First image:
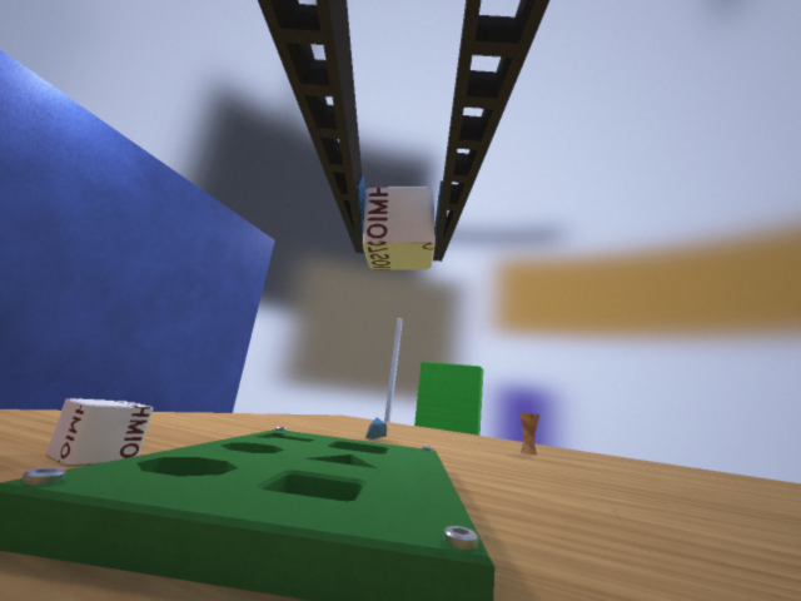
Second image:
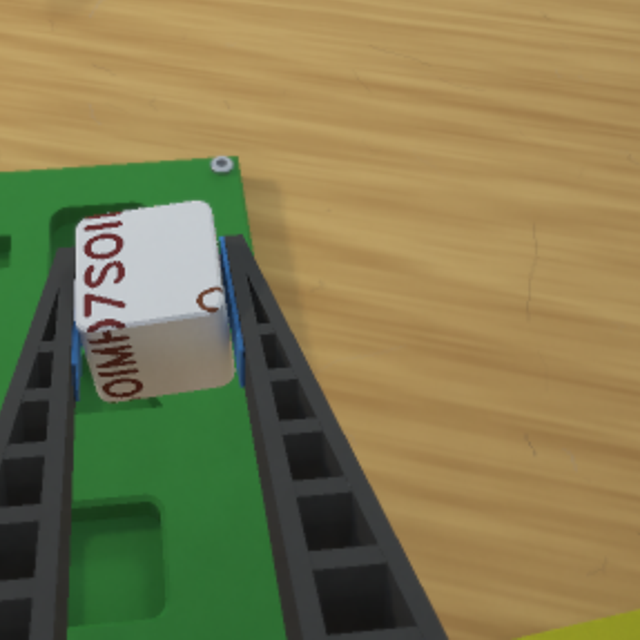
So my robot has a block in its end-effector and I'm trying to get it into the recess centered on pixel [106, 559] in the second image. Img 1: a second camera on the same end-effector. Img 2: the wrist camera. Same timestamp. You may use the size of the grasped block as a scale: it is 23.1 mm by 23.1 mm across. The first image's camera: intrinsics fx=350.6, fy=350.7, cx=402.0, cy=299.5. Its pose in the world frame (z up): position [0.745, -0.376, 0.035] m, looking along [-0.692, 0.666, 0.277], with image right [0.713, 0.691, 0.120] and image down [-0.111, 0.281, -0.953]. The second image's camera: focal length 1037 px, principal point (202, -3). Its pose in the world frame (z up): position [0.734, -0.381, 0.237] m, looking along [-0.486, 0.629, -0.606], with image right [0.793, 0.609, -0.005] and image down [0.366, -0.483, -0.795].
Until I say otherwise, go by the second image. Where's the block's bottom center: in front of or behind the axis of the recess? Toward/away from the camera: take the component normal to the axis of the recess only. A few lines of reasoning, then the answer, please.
The second image: bottom at (163, 335), recess at (106, 559)
The first image: bottom at (399, 258), recess at (316, 483)
Let g be the gap along the axis, d the offset away from the second image's camera, and s the offset to the right in the second image
s ≈ 14.5 mm
In the second image it looks 31.8 mm out along the axis: 0.42 g + 0.91 d - 0.06 s = 31.8
In the first image it looks 70.0 mm out along the axis: 0.98 g + 0.21 d - 0.04 s = 70.0
Solving: g = 71.4 mm, d = 3.0 mm
=> behind

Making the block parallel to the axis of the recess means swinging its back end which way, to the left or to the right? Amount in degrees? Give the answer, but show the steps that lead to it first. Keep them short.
Bottom at (163, 335)
20 mm back along its center line: (146, 263)
If it were straight, that would be at (159, 261)
The difference has a component of 13.7 px to the left
At about 6.22 px/mm, that's 13.7 / 6.22 = 2.2 mm
Its back end leans asin(2.2 / 20) = 6° that way, so its bottom points to the right
=> 6° right

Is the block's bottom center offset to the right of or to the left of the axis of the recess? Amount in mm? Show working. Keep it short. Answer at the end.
Bottom at (163, 335), recess at (106, 559)
Gap along the axis ≈ 71.5 mm
Pushed straight in, it lands at (172, 534)
Its miss has a component of 68.4 px to the right
Scale that way ≈ 4.73 px/mm
Offset = 68.4 / 4.73 = 14.5 mm
=> 14.5 mm right

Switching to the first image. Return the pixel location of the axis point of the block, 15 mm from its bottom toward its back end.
(400, 219)

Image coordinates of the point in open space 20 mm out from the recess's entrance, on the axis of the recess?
(329, 409)

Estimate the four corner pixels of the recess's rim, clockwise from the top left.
(256, 487), (289, 469), (364, 480), (352, 501)

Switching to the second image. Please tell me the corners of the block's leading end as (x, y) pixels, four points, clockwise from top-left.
(99, 292), (219, 274), (233, 383), (100, 403)

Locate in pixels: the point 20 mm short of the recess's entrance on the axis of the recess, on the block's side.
(99, 512)

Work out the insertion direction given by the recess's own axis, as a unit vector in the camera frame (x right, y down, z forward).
[0.00, 0.80, 0.61]

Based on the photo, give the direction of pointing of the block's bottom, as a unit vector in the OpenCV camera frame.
[0.11, 0.78, 0.61]

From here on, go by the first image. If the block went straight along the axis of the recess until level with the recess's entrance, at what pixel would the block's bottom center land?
(369, 487)

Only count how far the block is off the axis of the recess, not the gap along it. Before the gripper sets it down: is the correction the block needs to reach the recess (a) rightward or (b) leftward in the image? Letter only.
b

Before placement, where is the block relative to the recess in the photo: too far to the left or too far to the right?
It's too far to the right.
